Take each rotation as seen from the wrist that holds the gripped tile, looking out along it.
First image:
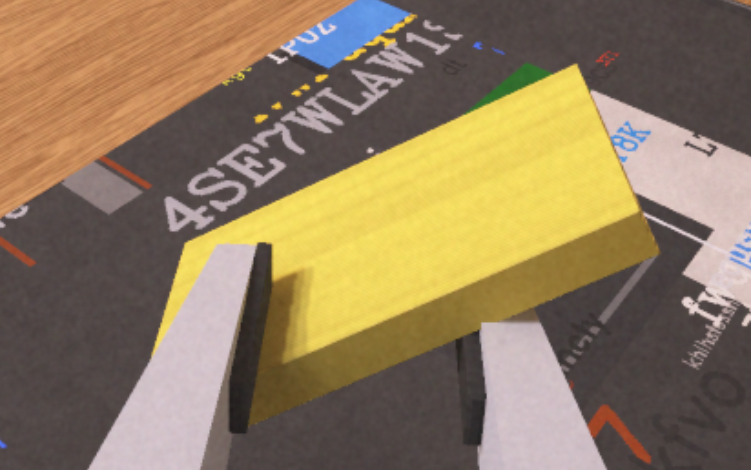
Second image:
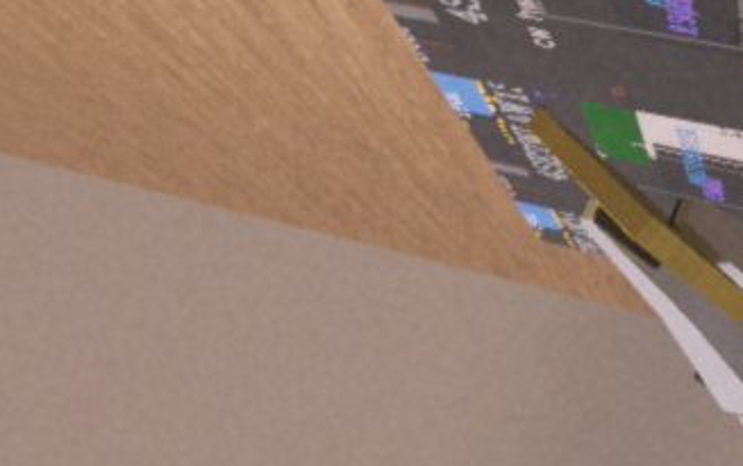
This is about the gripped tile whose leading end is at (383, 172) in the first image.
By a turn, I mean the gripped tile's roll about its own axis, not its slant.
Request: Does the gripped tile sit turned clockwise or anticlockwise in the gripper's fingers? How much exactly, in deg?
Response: 30.0° anticlockwise
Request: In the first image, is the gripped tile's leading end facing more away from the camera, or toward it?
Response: away
